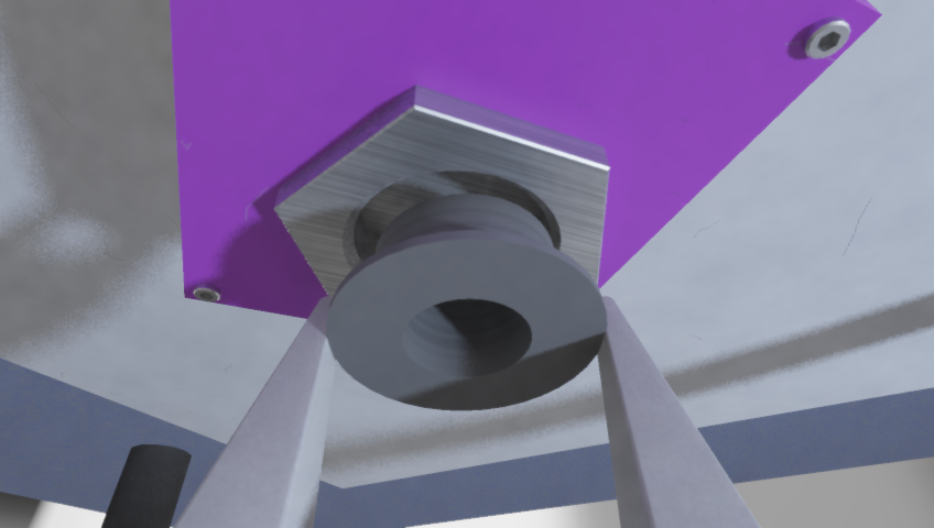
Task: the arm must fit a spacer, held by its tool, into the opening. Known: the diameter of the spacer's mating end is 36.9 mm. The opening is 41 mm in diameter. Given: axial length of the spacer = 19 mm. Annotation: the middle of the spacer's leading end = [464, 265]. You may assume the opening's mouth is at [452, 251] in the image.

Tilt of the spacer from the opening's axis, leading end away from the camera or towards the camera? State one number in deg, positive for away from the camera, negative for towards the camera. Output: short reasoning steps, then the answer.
If it were straight, the spacer would be seen about 52° from end-on
It's seen about 45° from end-on
Its tail end leans 52 - 45 = 7° towards the camera, so its leading end points away from the camera
Final answer: 7

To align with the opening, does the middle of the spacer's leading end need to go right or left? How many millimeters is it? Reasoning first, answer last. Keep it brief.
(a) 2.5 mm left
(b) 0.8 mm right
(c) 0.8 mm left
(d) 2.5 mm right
Leading end at [464, 265], opening at [452, 251]
Gap along the axis ≈ 2.7 mm
Pushed straight in, it lands at [464, 255]
Its miss has a component of 12.0 px right
Scale that way ≈ 4.78 px/mm
Offset = 12.0 / 4.78 = 2.5 mm
Final answer: a

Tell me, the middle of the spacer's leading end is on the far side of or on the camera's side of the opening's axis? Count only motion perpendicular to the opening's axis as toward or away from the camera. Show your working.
Leading end at [464, 265], opening at [452, 251]
Gap along the axis ≈ 2.7 mm
Pushed straight in, it lands at [464, 255]
Its miss has a component of 3.4 px away from the camera
Scale that way ≈ 3.01 px/mm
Offset = 3.4 / 3.01 = 1.1 mm
Final answer: far side
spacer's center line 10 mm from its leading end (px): [466, 301]
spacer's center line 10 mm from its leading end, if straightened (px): [465, 305]
